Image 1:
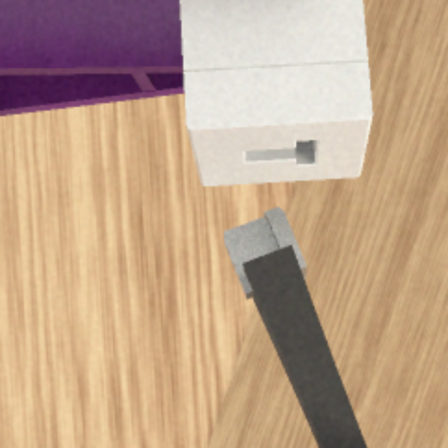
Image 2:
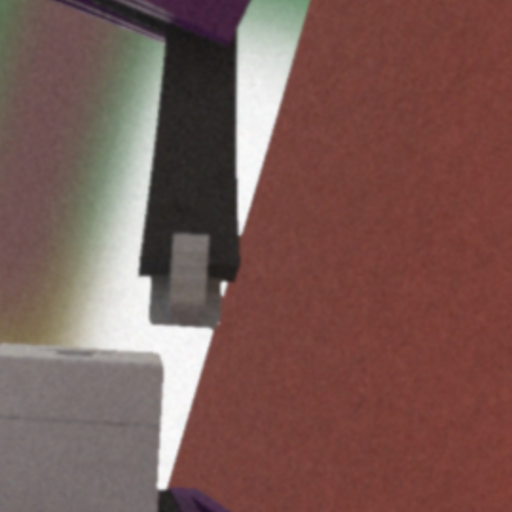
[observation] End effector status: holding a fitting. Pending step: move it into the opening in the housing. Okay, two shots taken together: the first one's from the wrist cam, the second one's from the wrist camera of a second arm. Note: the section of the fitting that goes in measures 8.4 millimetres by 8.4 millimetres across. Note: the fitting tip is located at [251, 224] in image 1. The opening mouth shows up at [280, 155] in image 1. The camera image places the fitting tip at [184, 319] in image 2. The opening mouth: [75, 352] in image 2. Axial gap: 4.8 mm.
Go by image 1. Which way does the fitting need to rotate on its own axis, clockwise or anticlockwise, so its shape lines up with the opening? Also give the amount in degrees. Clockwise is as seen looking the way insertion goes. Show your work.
Across its leading end, its midline runs from [225, 235] to [278, 214]
Matched to the opening, that would run from [225, 235] to [278, 214]
So it's rolled about 0°
Final answer: 0°
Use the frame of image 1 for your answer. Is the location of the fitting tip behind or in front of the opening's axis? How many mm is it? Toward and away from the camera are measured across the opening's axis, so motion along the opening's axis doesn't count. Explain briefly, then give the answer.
Image 1: leading end at [251, 224], opening at [280, 155]
Image 2: leading end at [184, 319], opening at [75, 352]
Let g be the gap along the axis, d the offset away from image 1's camera, and s the offset to the right in image 1
s ≈ -4.2 mm
In image 1 it looks 8.8 mm out along the axis: 0.94 g + 0.34 d + 0.01 s = 8.8
In image 2 it looks 12.3 mm across the axis (right is positive): 1.0 d + 0.05 s = 12.3
Solving: g = 4.9 mm, d = 12.5 mm
Final answer: behind, 12.5 mm
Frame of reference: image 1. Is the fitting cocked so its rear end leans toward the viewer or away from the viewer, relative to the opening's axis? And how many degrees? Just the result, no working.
away, 1°
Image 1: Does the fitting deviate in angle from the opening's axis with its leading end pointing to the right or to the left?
left
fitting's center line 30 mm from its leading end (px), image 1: [338, 436]
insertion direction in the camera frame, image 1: [-0.07, -0.98, 0.18]
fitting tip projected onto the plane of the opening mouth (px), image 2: [182, 361]
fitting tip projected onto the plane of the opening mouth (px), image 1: [249, 189]
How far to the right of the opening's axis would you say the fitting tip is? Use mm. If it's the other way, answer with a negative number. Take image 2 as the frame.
12.5
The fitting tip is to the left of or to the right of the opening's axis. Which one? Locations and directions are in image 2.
right
